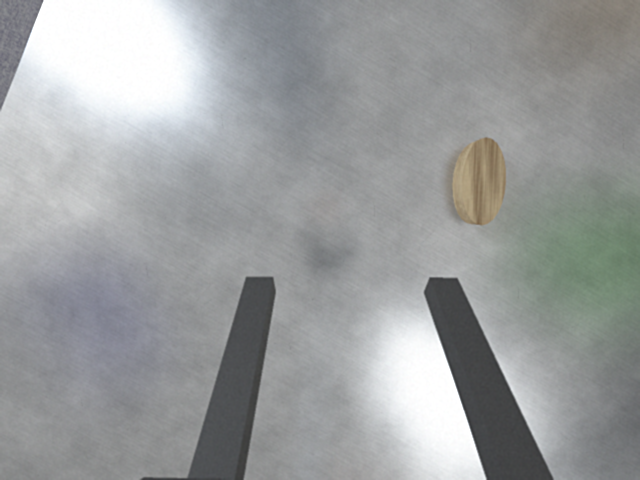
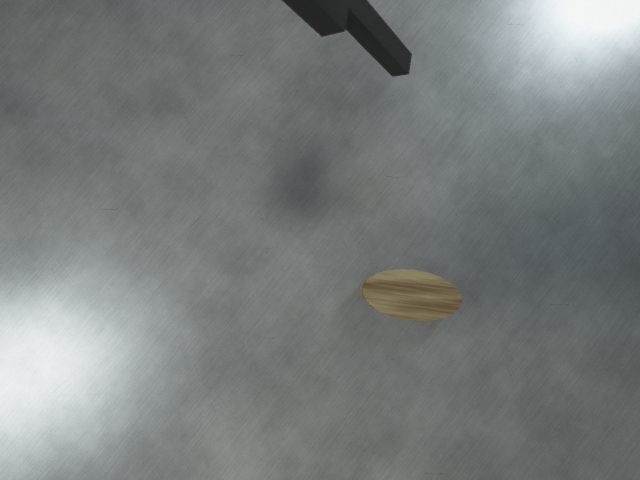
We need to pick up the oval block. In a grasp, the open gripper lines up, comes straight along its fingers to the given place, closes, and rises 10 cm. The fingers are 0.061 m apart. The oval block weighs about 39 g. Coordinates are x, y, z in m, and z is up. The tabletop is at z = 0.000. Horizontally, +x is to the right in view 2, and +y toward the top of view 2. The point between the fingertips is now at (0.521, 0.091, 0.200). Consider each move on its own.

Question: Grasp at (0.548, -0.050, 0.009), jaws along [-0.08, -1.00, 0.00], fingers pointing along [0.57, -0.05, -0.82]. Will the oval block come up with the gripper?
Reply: No

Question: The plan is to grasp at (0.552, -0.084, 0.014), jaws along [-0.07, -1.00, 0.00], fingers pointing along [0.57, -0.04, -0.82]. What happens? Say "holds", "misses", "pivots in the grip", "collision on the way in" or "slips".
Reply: collision on the way in

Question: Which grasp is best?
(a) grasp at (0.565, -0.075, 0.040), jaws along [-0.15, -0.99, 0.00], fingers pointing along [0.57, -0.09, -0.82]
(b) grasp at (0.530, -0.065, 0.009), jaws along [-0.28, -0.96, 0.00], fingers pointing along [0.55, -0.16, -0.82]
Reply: (b)
